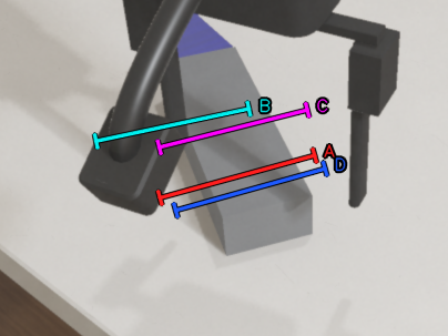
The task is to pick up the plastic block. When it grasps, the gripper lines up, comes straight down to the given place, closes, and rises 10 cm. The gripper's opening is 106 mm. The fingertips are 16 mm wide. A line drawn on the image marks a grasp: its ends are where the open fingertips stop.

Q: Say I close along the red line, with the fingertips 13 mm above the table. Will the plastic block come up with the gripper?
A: Yes
